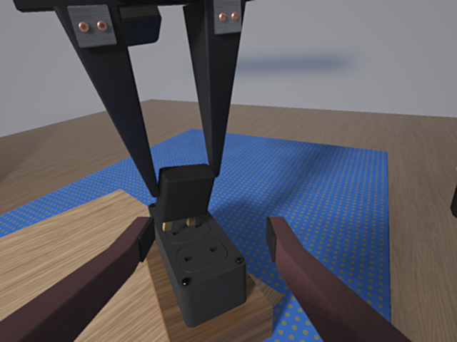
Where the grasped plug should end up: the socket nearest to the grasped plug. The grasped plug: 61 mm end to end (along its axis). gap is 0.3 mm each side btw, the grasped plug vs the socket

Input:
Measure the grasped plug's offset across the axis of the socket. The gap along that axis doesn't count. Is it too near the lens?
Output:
Yes

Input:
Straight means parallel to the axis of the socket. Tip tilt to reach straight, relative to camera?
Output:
11.6° toward the camera.

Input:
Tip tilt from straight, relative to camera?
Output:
11.6° away from the camera.

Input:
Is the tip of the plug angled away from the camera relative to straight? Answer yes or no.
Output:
yes

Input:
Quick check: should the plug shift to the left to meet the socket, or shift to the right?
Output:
It should shift to the right.

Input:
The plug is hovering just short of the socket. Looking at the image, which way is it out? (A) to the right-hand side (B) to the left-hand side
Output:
B

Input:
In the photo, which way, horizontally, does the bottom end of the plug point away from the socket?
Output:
Left

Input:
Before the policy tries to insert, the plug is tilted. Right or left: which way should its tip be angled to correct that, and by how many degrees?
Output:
Right, 12.7 degrees

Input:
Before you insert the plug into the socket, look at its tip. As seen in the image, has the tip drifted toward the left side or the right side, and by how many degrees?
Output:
The left side, 12.7 degrees
